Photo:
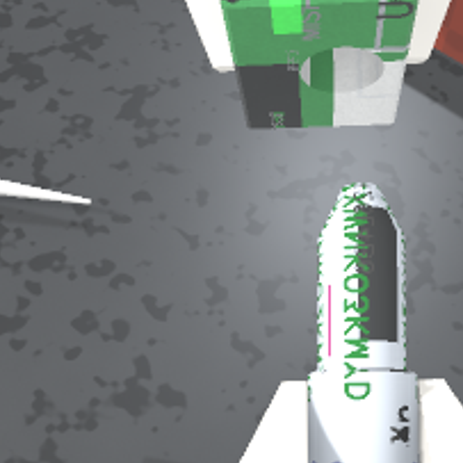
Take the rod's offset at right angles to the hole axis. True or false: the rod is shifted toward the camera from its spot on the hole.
True
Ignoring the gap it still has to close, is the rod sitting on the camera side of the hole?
Yes
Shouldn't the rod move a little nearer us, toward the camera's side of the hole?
No
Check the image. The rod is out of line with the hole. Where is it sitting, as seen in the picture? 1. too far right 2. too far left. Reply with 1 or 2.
1
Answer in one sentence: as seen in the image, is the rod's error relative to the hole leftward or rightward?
Its error is rightward.
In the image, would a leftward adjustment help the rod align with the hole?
Yes
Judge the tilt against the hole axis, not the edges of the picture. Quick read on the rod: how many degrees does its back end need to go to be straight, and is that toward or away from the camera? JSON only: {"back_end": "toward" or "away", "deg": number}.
{"back_end": "toward", "deg": 2}
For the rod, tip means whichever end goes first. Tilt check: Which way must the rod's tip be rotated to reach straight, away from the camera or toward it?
The tip must be rotated 2° away from the camera.
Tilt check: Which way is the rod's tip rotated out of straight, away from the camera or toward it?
The tip is rotated 2° toward the camera.
